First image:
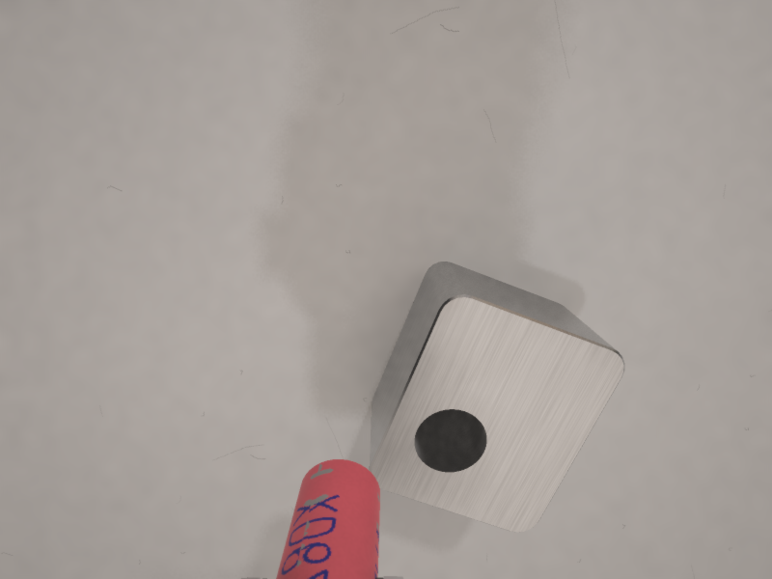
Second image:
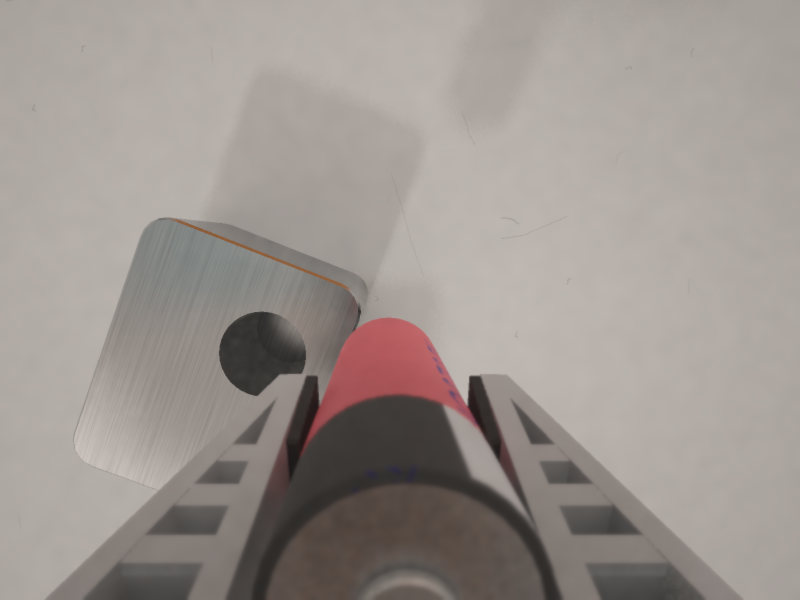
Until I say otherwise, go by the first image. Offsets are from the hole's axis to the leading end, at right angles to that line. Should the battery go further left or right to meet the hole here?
right
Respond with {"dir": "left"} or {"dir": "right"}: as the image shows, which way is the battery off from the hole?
{"dir": "left"}
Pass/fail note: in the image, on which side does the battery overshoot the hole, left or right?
Left
